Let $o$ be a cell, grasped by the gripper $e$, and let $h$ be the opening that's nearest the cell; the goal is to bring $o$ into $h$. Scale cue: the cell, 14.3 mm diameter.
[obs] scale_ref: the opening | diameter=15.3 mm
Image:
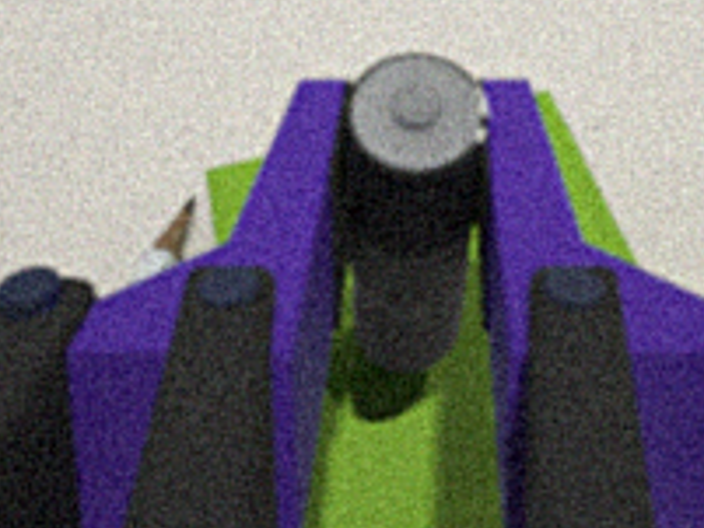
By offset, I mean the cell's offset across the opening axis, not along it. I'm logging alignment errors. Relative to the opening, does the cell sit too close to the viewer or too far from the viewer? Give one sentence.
It sits too close to the viewer.

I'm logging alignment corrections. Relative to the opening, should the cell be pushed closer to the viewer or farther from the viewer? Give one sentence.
It should be pushed farther from the viewer.

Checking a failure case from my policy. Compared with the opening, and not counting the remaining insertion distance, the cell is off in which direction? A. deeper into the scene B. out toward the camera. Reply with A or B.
B

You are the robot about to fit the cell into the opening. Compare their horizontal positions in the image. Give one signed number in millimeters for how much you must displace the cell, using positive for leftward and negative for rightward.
+4 mm

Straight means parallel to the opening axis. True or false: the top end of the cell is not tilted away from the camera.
True

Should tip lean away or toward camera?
toward

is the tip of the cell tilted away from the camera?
yes
